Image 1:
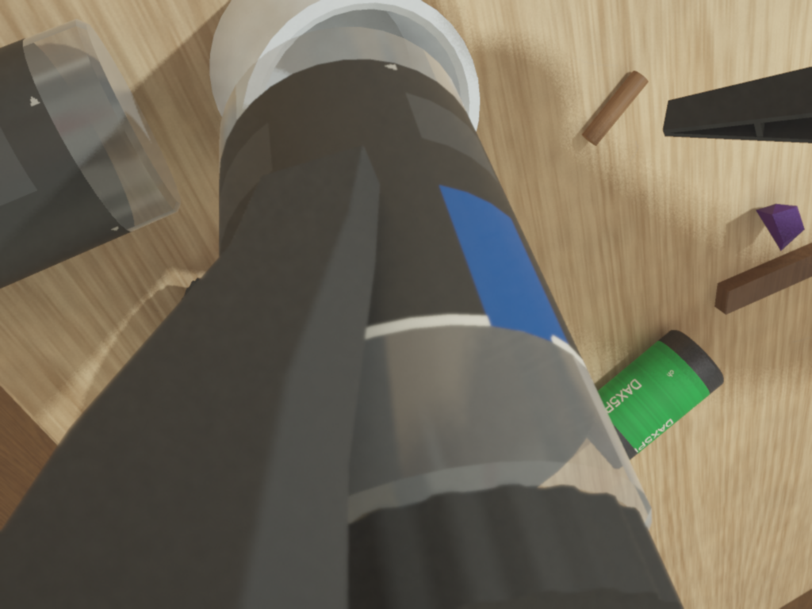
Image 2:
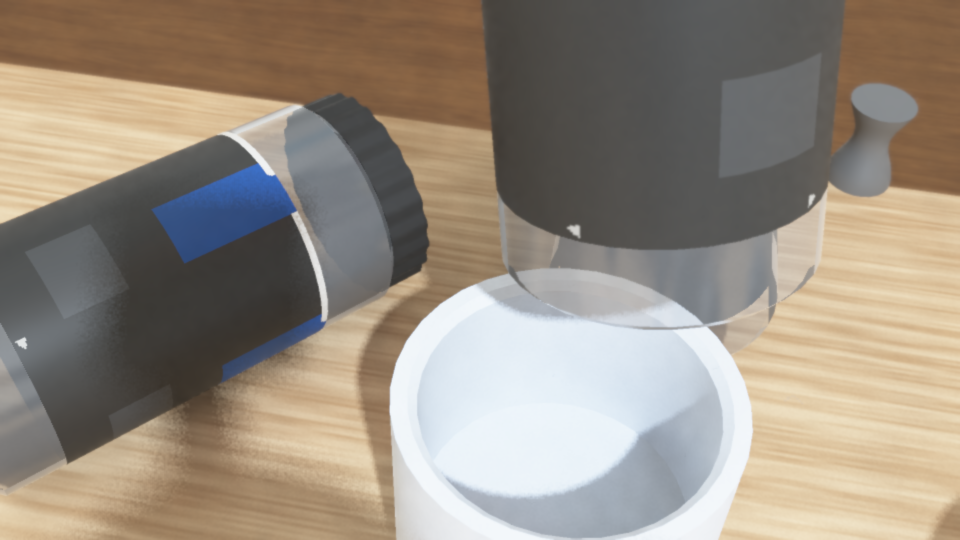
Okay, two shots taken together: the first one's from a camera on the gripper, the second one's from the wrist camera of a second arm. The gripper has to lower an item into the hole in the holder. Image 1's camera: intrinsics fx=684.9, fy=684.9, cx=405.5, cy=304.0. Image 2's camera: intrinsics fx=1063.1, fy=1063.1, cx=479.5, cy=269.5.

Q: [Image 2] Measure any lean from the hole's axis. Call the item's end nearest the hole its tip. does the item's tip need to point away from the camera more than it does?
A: yes
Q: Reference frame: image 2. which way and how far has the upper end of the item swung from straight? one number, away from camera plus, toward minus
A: +14°
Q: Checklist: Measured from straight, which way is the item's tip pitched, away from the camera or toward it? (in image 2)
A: The tip is pitched 14° toward the camera.
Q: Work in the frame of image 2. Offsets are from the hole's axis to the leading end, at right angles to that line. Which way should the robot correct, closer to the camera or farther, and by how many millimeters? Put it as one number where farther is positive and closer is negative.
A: -15 mm
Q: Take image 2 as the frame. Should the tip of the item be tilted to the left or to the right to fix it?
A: The tip should be tilted to the left.
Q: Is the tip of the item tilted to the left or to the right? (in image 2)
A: The tip is tilted to the right.
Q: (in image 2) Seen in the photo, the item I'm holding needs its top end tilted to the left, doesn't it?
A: No
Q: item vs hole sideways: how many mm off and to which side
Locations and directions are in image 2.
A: 12 mm, right
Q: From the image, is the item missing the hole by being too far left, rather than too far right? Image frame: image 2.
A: No
